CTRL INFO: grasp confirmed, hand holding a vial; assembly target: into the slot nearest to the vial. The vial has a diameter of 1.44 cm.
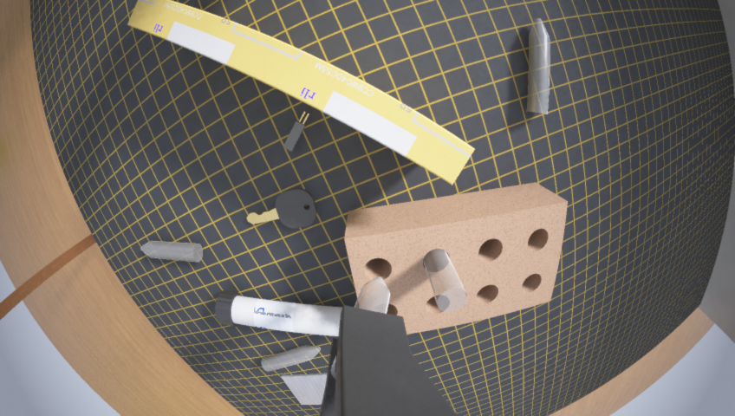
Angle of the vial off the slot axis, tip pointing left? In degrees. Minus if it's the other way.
-11

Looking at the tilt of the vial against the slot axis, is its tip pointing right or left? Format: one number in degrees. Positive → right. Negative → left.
11

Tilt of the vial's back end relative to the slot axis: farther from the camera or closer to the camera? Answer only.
closer

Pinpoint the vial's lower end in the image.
(379, 279)

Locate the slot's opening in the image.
(378, 269)

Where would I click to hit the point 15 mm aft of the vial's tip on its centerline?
(374, 296)

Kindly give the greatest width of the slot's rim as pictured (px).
28

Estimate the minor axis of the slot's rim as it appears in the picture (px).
23

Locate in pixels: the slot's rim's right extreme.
(391, 268)

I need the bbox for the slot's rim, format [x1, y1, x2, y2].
[364, 257, 391, 280]

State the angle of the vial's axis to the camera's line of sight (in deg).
34

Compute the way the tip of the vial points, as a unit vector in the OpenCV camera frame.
[0.19, -0.30, 0.94]

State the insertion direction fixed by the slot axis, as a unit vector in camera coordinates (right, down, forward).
[0.00, -0.35, 0.94]

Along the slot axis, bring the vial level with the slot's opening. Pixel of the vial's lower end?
(378, 268)

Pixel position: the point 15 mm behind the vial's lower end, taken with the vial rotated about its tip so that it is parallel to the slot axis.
(380, 297)

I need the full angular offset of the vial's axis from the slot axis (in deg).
11
